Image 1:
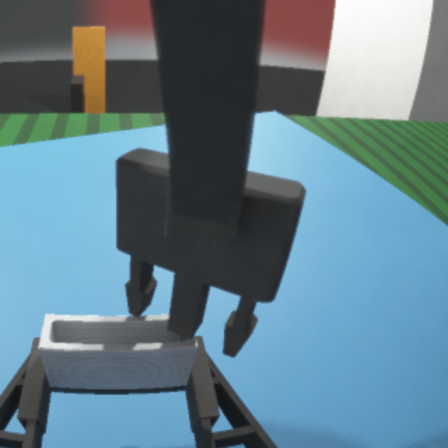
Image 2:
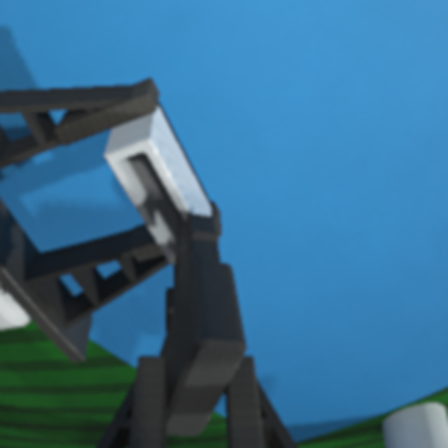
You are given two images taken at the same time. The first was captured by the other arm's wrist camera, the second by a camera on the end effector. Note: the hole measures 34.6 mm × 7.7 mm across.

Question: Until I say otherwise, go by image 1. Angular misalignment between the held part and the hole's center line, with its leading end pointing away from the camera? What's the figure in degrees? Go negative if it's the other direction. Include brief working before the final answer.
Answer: Leading end at [184, 327]
20 mm back along its center line: [194, 268]
If it were straight, that would be at [195, 271]
The difference has a component of 2.7 px farther from the camera
At about 3.02 px/mm, that's 2.7 / 3.02 = 0.9 mm
Its back end leans asin(0.9 / 20) = 3° that way, so its leading end points closer to the camera
Answer: -3
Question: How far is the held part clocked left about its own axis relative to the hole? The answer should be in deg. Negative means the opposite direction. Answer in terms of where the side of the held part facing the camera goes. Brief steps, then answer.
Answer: Across its leading end, its midline runs from [134, 305] to [239, 348]
Matched to the hole, that would run from [124, 330] to [240, 321]
So it's rolled about 37° left
Answer: 37
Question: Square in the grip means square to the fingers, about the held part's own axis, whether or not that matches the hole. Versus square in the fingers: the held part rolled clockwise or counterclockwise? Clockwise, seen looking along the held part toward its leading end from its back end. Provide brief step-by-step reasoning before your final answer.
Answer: Across its leading end, its midline runs from [134, 305] to [239, 348]
Square in the fingers, that would run from [128, 313] to [242, 338]
So it's rolled about 13° clockwise
Answer: Clockwise
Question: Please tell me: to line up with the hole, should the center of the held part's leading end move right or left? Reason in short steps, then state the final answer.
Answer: Leading end at [184, 327], hole at [117, 332]
Gap along the axis ≈ 1.3 mm
Pushed straight in, it lands at [184, 330]
Its miss has a component of 65.8 px right
Scale that way ≈ 3.95 px/mm
Offset = 65.8 / 3.95 = 16.7 mm
Answer: Left
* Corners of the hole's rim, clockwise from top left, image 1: [52, 319], [183, 318], [188, 340], [47, 342]
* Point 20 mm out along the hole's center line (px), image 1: [117, 277]
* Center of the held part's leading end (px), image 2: [188, 258]
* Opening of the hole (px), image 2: [162, 209]
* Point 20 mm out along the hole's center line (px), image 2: [158, 265]
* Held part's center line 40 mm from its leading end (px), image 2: [197, 384]
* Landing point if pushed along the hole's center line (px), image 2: [188, 255]
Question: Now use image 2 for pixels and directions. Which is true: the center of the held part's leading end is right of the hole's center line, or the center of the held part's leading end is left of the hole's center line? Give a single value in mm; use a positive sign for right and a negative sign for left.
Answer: 7.0
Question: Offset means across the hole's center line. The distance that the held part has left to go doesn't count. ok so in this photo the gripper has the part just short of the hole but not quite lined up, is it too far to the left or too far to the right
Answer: too far to the right
